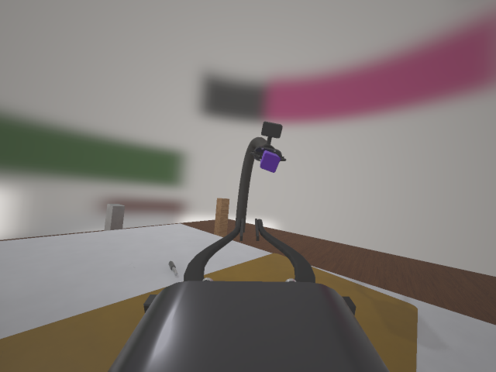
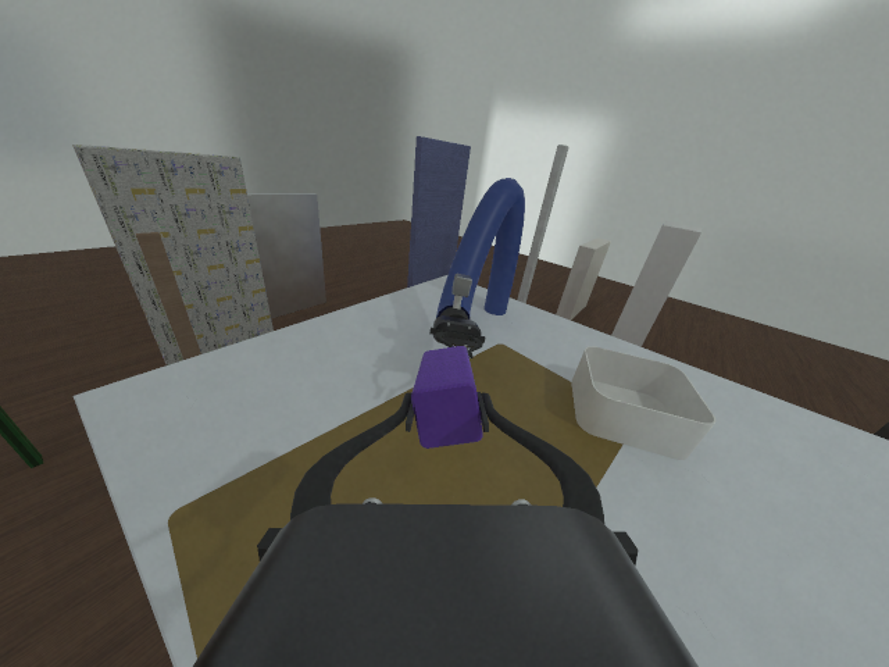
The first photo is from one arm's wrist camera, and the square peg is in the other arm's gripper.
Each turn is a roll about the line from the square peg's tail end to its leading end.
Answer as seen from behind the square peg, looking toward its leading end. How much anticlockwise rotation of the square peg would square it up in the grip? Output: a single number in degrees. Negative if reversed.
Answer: -9
